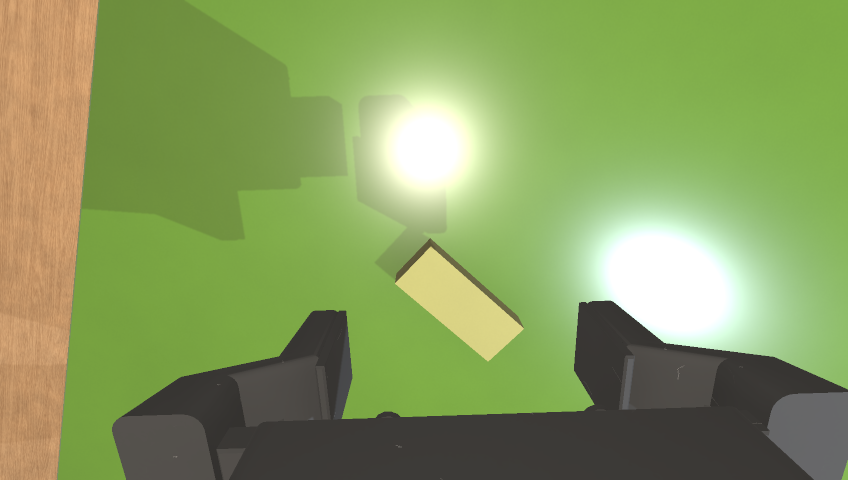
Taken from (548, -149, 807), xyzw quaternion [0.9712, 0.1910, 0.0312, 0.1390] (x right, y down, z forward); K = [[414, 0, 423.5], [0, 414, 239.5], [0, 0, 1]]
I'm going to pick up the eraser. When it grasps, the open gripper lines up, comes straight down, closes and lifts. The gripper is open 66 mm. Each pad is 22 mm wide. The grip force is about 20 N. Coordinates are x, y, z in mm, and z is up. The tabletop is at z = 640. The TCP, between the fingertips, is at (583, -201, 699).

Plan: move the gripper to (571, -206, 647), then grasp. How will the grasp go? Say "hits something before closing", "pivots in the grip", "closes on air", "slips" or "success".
success
